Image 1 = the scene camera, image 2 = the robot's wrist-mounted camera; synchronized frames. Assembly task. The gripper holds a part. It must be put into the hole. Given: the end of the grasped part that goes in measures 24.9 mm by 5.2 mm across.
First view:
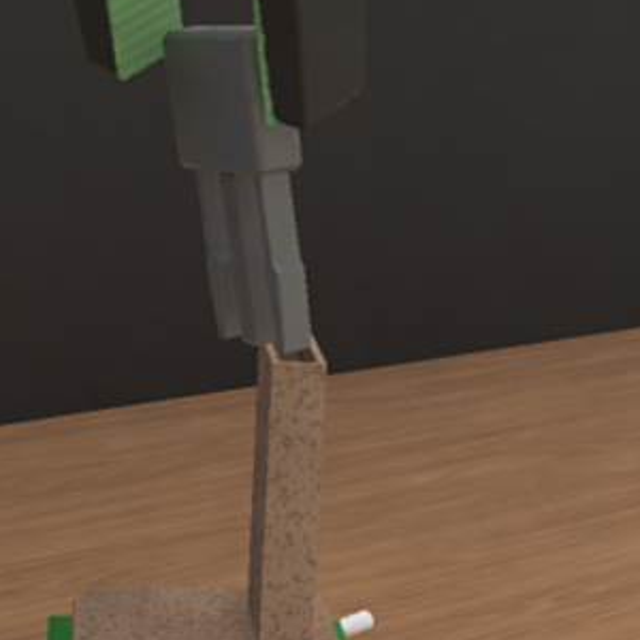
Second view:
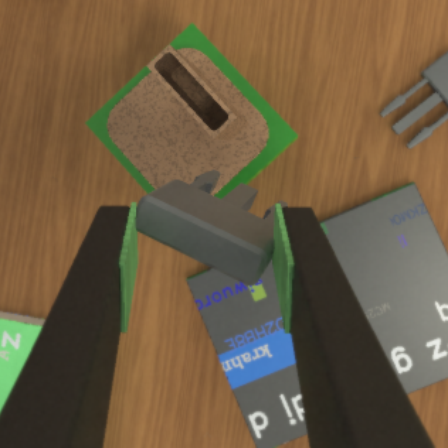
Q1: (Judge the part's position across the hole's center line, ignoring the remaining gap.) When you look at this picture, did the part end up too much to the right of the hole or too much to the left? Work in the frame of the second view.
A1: right

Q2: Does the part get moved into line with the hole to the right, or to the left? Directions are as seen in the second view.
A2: left

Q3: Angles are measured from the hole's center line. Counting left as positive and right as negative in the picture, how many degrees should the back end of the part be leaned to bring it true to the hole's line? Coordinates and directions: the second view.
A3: -8°

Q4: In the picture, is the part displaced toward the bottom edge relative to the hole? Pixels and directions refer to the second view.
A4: Yes

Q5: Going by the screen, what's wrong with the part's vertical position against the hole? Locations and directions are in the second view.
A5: It's low

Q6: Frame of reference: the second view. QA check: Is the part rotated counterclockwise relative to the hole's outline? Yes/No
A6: Yes

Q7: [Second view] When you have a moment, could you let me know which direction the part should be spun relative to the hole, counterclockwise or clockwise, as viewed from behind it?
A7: Clockwise

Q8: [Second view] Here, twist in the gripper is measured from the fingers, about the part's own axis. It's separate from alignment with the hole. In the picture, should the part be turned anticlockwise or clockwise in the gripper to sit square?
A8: anticlockwise

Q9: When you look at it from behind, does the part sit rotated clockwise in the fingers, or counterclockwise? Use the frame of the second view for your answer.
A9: clockwise

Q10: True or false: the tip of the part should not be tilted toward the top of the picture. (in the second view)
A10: True
